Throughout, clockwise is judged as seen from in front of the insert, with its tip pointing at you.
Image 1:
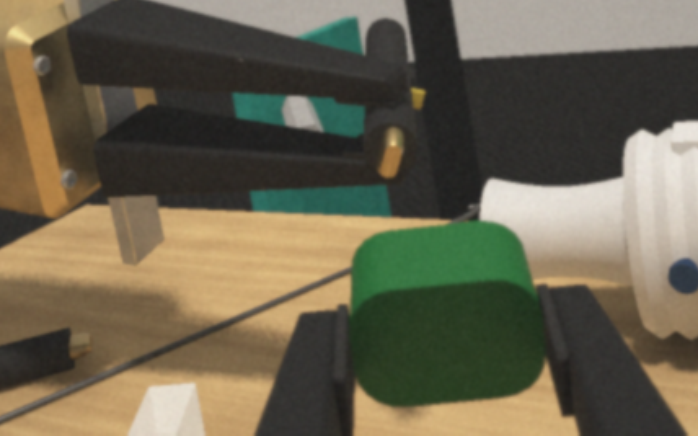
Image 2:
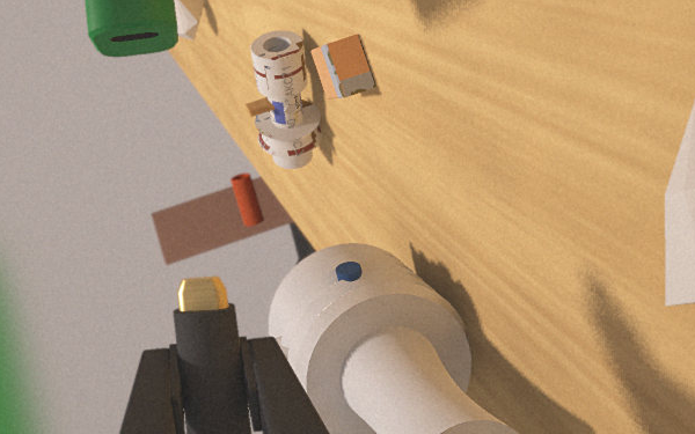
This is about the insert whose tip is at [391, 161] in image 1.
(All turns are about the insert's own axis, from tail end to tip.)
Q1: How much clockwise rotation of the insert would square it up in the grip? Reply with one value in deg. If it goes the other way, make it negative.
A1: -20.3
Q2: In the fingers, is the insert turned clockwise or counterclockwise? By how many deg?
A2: 20.3° clockwise
